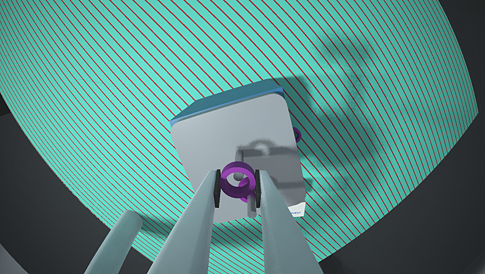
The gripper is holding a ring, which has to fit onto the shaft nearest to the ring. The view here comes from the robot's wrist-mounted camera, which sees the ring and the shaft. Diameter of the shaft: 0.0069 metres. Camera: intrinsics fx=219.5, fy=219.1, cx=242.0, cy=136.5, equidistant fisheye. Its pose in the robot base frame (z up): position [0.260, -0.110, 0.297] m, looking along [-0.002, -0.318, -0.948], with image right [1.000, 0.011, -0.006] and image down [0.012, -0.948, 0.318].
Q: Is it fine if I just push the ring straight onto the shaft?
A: Yes. It's lined up and straight, so slide it straight on.
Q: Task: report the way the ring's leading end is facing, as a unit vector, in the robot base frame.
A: [0.02, -0.02, -1.00]
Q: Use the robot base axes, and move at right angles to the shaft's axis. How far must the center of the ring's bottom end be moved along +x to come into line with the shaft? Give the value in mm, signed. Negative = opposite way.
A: +0.2
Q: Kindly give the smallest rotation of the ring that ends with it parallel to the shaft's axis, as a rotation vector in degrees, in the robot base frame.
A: [1, 1, 0]
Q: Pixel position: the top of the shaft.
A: (238, 176)
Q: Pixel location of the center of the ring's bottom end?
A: (238, 176)
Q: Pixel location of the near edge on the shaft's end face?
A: (238, 172)
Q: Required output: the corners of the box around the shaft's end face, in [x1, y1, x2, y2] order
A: [233, 172, 243, 181]
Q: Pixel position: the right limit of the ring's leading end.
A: (255, 177)
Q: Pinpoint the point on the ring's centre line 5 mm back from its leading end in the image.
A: (237, 180)
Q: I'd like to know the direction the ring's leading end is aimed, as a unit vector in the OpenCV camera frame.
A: [0.02, -0.29, 0.96]
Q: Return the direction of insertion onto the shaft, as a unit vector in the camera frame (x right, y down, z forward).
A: [0.01, -0.32, 0.95]
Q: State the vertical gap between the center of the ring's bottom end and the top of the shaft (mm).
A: 0.5 mm
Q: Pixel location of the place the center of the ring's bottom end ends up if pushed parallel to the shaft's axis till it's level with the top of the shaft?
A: (238, 176)
